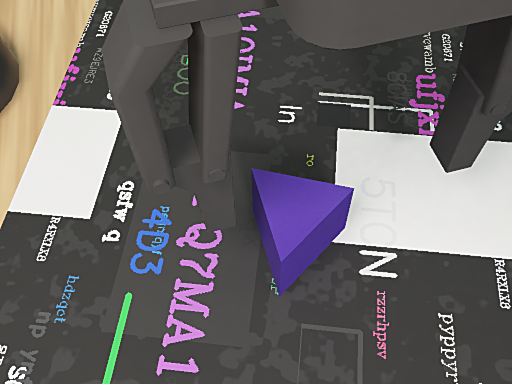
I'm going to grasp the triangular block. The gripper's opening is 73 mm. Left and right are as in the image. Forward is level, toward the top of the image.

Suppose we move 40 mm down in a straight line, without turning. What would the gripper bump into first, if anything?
The table
